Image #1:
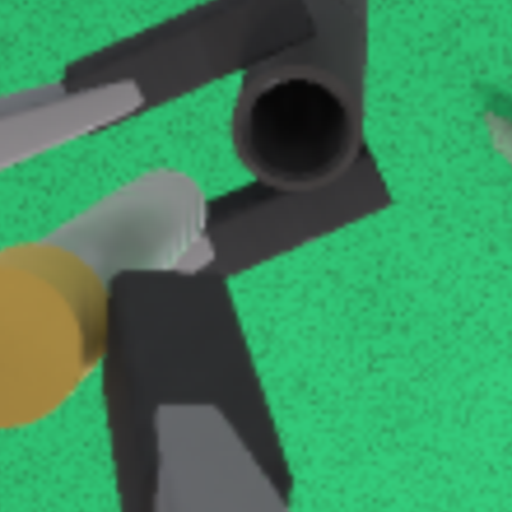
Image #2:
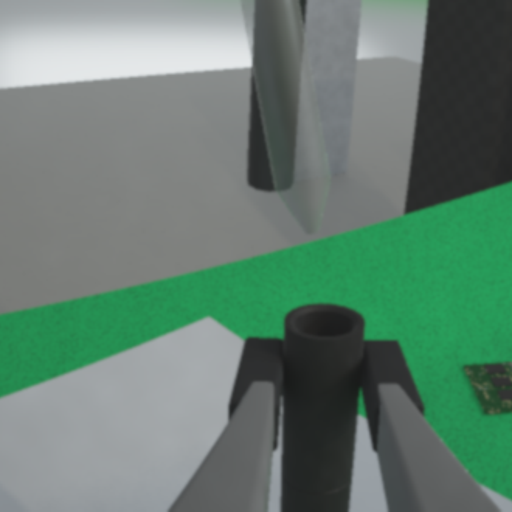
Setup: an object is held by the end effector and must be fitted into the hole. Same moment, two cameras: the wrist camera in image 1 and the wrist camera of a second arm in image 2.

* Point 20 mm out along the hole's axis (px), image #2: (328, 238)
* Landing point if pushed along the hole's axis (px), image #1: (194, 141)
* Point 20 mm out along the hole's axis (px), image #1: (289, 173)
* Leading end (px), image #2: (311, 232)
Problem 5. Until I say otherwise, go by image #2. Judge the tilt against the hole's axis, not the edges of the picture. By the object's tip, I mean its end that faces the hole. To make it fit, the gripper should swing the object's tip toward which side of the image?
Left
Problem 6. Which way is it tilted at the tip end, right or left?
right
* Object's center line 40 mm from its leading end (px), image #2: (274, 26)
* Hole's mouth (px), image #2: (324, 320)
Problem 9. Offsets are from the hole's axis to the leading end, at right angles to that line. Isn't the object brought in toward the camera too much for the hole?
Yes
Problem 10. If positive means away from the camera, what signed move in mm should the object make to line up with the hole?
+14.0 mm
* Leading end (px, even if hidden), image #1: (173, 202)
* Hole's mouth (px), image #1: (297, 128)
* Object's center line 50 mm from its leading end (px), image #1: (106, 259)
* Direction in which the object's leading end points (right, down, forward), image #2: [0.18, 0.98, 0.07]
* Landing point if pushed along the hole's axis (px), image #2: (307, 350)
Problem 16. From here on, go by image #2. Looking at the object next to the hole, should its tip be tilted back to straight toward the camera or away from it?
Its tip should be tilted back away from the camera.
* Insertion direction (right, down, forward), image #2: [-0.03, 0.99, 0.14]
